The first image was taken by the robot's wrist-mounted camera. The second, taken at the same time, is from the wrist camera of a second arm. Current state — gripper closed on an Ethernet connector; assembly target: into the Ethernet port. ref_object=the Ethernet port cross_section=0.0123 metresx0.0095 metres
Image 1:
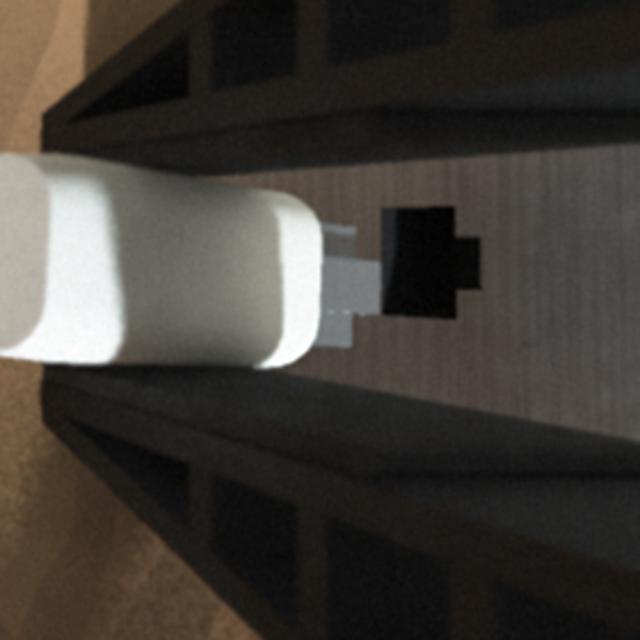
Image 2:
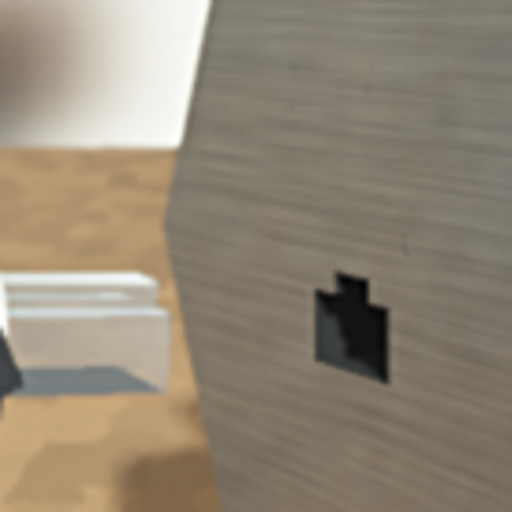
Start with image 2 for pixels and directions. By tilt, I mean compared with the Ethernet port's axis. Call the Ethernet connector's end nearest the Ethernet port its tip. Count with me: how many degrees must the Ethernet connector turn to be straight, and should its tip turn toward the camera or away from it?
5 degrees, away from the camera.
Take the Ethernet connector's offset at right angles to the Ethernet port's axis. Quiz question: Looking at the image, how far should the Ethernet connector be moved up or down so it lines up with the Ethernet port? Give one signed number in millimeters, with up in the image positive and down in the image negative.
-2.0 mm
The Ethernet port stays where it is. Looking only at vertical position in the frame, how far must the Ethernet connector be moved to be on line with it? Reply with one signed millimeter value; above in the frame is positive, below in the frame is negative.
-2.0 mm
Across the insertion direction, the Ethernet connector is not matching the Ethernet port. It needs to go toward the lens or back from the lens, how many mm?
Back from the lens, 1.9 mm.
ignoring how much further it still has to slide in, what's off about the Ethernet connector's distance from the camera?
it's too close
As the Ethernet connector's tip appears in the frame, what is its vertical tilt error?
Tip tilted down
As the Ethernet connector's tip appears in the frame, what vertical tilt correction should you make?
Tip tilted up
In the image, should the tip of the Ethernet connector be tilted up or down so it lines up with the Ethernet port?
up
